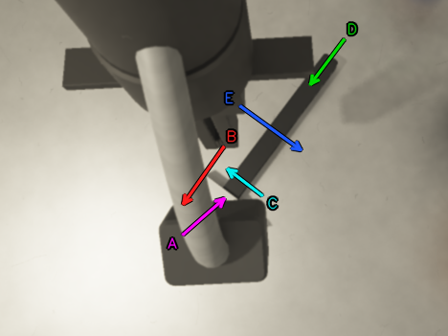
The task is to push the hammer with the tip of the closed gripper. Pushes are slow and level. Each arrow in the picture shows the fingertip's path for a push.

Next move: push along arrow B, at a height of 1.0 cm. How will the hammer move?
It slides, and turns counterclockwise by about 50° (seen from above).
